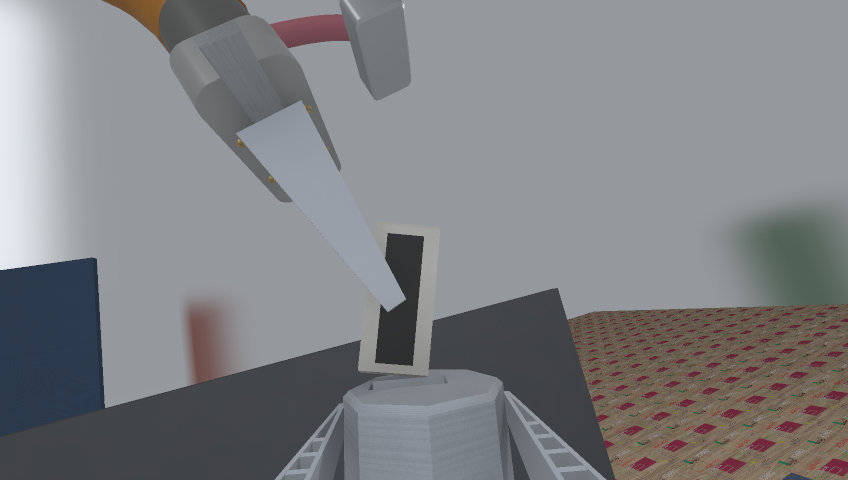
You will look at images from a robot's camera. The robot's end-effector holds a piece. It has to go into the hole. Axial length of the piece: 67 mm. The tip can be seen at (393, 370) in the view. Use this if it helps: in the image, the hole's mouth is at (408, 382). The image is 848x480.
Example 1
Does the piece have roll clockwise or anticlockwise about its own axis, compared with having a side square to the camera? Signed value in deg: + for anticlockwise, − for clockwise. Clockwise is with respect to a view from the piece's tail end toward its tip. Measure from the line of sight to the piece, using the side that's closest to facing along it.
-1
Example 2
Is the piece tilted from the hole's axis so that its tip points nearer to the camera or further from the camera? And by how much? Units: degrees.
Further, 8°
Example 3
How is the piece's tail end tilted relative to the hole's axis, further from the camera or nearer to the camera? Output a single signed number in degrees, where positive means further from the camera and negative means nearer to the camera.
-8
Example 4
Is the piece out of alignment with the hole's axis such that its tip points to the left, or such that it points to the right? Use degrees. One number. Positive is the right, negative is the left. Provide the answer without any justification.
-9
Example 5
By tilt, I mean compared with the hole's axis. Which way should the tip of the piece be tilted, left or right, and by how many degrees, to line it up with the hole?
Right, 9 degrees
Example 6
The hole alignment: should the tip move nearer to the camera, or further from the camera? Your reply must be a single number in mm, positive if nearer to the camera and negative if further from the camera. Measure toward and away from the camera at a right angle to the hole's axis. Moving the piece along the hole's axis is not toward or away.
+11.4
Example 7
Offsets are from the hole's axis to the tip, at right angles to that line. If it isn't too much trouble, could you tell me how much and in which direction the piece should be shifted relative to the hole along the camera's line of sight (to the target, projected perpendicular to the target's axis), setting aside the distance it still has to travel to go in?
11.4 mm toward the camera
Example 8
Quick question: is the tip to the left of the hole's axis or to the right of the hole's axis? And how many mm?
Left, 6.2 mm
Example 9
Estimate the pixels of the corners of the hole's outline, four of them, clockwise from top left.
(372, 381), (444, 375), (448, 383), (368, 390)
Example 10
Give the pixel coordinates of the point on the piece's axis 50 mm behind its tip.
(403, 261)
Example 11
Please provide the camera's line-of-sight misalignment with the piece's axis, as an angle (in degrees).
72°
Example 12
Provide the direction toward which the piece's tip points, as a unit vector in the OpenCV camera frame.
[-0.09, 0.99, -0.08]
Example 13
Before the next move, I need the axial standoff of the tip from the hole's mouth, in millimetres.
3.1 mm
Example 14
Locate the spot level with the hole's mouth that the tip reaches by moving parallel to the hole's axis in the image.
(394, 378)
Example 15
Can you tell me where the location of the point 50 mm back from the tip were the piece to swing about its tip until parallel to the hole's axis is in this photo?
(388, 262)
